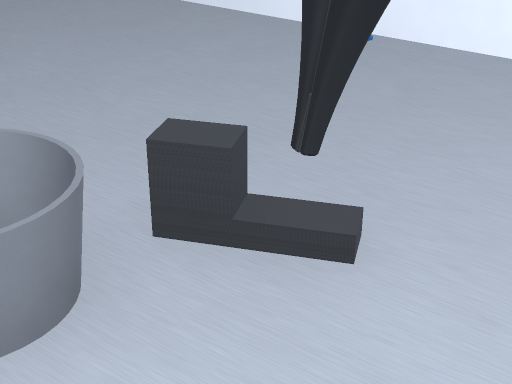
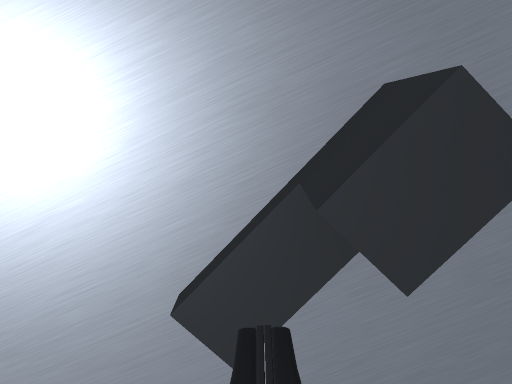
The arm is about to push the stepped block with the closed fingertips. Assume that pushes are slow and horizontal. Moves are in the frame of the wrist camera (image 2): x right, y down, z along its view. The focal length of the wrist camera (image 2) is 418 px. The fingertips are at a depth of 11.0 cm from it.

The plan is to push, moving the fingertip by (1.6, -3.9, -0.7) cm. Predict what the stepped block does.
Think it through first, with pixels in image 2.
The push goes from (264, 338) to (330, 191).
In image 2, it goes mostly up.
The center of mass is at (349, 205). Projected to the push's height, it's at (376, 231).
The push's line passes left of the center of mass.
Pushing up, left of the center of mass, turns it clockwise.
Answer: It slides, and turns clockwise by about 10° (seen from above).

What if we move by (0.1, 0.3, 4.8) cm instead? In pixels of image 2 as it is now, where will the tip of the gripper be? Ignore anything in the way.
(264, 301)
